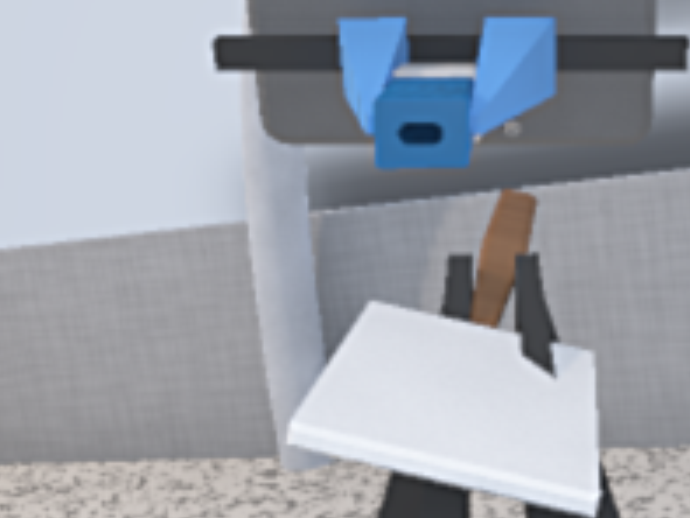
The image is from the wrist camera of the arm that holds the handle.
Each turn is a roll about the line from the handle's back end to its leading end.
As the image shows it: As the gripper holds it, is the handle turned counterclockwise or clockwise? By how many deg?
13° clockwise

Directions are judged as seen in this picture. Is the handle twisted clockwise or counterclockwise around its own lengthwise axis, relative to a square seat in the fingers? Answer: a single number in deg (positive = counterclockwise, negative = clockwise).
-13

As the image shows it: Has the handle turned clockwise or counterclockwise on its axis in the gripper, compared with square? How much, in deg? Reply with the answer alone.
13° clockwise
